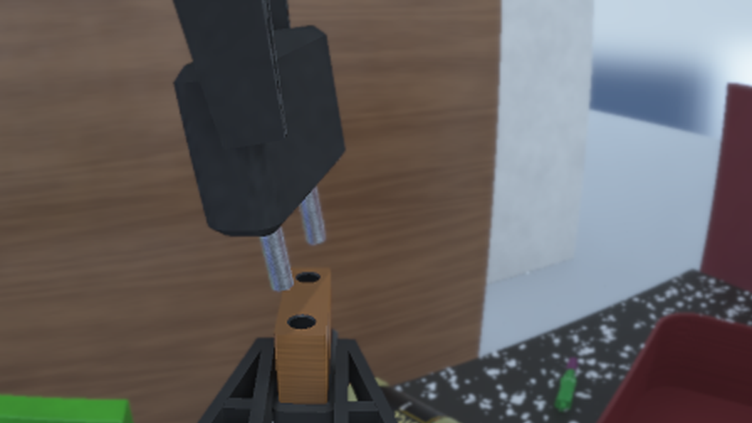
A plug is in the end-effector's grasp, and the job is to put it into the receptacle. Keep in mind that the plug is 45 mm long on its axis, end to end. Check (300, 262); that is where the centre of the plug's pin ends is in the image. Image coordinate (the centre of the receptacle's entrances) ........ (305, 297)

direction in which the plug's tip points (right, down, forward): [0.15, 0.95, 0.29]
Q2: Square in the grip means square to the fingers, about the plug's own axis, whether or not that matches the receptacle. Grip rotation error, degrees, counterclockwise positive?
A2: -20.3°
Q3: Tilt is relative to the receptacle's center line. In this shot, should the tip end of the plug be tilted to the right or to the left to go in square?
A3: It should be tilted to the left.
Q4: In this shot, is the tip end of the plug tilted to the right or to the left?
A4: It's tilted to the right.
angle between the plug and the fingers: 0.0 deg
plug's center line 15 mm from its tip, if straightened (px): (298, 193)
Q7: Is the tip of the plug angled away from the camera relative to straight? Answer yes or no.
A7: yes
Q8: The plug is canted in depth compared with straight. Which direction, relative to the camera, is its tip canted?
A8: Away from the camera
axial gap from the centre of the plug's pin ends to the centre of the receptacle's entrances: 7.2 mm
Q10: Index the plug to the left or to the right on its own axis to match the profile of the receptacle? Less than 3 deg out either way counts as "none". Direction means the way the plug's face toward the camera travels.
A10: right
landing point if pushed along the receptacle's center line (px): (301, 293)
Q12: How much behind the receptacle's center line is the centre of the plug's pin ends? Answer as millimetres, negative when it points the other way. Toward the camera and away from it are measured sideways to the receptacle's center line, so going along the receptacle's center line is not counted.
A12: 1.9
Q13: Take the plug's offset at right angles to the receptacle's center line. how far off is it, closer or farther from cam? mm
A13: farther, 1.9 mm
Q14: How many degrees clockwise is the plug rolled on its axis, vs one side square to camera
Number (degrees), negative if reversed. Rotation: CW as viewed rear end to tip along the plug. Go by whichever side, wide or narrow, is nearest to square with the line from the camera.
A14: 27.2
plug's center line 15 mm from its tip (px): (286, 196)
